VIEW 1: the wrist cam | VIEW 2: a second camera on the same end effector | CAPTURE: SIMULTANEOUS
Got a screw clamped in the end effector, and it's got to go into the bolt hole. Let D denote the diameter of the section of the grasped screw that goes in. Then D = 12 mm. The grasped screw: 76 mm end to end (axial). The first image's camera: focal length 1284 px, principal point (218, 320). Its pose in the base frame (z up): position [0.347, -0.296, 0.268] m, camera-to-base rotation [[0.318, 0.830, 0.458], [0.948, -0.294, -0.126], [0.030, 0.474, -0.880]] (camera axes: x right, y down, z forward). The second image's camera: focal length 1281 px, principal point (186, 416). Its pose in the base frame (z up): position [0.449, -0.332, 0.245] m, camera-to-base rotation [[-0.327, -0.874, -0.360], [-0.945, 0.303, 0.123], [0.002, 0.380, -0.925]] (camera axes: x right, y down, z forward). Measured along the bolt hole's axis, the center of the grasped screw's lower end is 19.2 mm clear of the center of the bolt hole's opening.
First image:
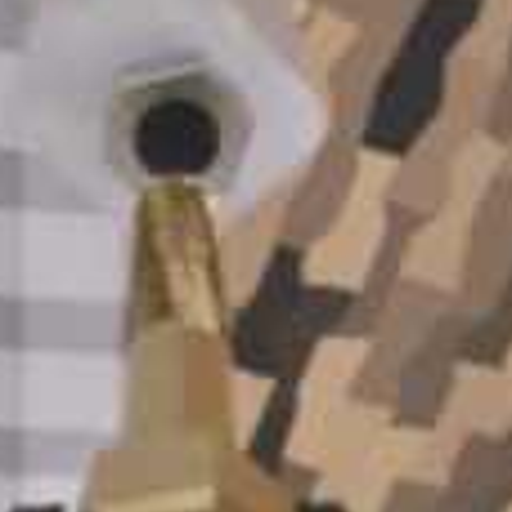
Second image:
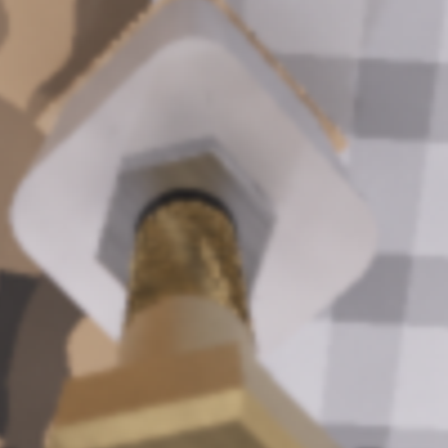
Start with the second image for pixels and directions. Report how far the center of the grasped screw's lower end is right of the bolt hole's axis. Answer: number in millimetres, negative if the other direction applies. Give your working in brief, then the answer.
Tip at (186, 252), bolt hole at (185, 239)
Gap along the axis ≈ 19.2 mm
Pushed straight in, it lands at (186, 212)
Its miss has a component of 0.6 px right
Scale that way ≈ 7.93 px/mm
Offset = 0.6 / 7.93 = 0.1 mm
Final answer: 0.1
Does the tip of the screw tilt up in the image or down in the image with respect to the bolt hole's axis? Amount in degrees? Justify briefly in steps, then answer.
Tip at (186, 252)
50 mm back along its center line: (186, 407)
If it were straight, that would be at (187, 426)
The difference has a component of 18.6 px up in the image
At about 12.28 px/mm, that's 18.6 / 12.28 = 1.5 mm
Its tail end leans asin(1.5 / 50) = 2° that way, so its tip points down in the image
Final answer: 2° down
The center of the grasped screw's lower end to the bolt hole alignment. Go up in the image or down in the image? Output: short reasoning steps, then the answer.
Tip at (186, 252), bolt hole at (185, 239)
Gap along the axis ≈ 19.2 mm
Pushed straight in, it lands at (186, 212)
Its miss has a component of 26.9 px up in the image
Scale that way ≈ 7.79 px/mm
Offset = 26.9 / 7.79 = 3.5 mm
Final answer: down
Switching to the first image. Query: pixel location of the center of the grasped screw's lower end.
(176, 213)
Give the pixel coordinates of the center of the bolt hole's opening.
(176, 140)
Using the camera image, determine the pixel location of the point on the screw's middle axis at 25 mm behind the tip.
(177, 301)
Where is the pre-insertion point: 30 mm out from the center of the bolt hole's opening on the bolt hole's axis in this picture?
(177, 221)
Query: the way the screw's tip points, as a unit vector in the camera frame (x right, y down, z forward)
[-0.03, -0.50, 0.87]
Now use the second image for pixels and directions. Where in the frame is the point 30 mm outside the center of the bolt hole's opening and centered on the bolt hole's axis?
(186, 311)
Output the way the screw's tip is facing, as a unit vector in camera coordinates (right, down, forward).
[0.00, -0.35, 0.94]
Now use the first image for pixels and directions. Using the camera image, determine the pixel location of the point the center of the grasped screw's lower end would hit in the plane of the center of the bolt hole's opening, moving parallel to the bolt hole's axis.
(176, 162)
